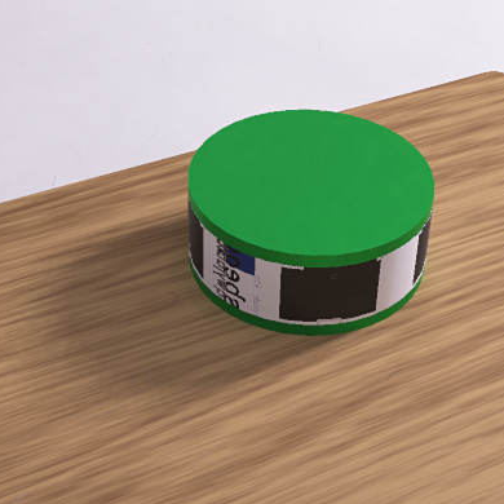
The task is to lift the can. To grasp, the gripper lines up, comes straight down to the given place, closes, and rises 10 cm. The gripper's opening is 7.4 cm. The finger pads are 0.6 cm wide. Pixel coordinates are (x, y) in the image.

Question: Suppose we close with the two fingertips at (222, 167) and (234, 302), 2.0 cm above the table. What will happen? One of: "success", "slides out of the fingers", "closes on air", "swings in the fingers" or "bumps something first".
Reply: bumps something first
